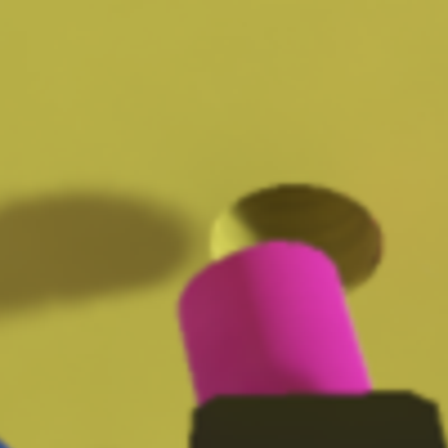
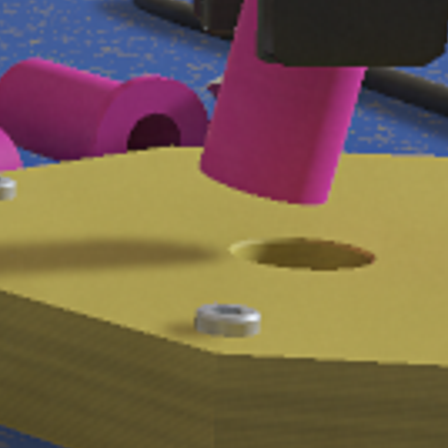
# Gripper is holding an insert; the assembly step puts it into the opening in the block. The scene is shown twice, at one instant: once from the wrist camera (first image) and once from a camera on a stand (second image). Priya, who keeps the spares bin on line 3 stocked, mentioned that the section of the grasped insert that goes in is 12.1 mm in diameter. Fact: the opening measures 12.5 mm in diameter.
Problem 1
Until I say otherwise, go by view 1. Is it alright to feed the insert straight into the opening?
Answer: Not yet. Tilt the insert's back end 11.2 degrees left and 5.1 degrees to the near side, pivoting on its tip. Shift the insert 3.3 mm right and 2.7 mm to the far side. Then guide it straight in.
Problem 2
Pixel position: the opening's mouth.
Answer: (296,245)
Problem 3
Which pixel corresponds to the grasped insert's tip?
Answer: (257,296)
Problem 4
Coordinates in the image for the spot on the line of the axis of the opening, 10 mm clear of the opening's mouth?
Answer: (308,372)
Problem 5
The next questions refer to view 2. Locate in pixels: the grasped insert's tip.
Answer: (262,182)
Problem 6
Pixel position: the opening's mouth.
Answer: (302,253)
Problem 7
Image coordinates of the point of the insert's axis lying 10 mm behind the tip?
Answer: (290,82)
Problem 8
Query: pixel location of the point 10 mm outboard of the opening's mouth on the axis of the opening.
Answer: (307,149)
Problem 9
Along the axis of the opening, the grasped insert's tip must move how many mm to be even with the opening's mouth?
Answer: 6.2 mm
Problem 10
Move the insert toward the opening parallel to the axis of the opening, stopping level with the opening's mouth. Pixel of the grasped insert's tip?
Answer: (259,246)
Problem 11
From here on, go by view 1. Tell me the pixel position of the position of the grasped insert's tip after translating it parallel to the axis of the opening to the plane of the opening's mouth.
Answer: (252,221)
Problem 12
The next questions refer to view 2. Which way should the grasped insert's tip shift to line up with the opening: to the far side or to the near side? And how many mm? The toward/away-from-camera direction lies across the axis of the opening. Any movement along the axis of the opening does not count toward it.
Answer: Near side, 1.6 mm
